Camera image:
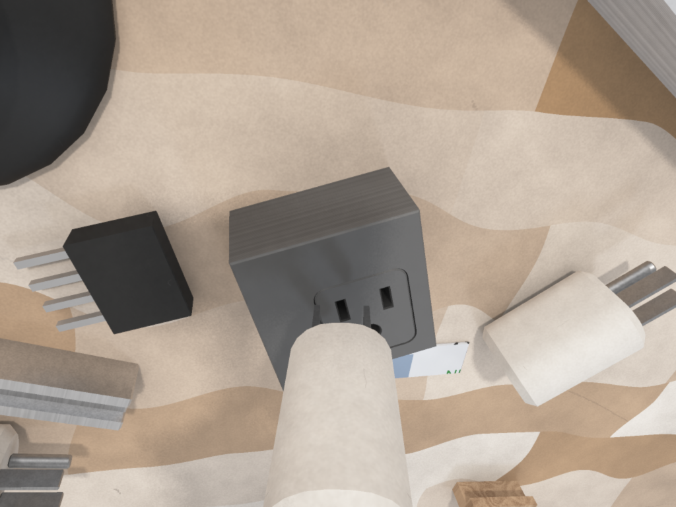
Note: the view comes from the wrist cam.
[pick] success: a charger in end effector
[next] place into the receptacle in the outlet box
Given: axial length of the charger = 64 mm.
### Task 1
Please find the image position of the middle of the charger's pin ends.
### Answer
(341, 331)

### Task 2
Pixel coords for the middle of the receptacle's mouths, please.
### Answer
(367, 317)

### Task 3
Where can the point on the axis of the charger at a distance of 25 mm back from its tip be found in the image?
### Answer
(340, 396)

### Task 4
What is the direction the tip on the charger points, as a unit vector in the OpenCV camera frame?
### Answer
[0.02, -0.42, 0.91]

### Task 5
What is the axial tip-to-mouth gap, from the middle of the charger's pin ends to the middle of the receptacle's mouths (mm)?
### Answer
7 mm

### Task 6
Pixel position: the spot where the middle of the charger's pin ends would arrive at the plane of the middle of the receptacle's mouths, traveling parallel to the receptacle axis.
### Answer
(337, 314)

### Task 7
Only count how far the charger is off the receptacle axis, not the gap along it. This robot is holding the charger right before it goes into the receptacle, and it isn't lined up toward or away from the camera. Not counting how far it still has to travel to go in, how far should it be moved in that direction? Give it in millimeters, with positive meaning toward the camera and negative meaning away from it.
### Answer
-5 mm

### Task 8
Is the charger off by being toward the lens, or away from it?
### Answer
Toward the lens, 5 mm.

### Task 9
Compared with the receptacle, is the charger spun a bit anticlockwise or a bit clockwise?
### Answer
clockwise

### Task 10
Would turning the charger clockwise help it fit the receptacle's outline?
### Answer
No.

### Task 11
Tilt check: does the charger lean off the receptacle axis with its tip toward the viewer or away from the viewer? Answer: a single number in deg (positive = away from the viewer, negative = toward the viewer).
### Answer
+11

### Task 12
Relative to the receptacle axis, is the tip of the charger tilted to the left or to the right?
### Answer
Right

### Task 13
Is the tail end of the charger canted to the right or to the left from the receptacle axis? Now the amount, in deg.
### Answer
Left, 9 degrees
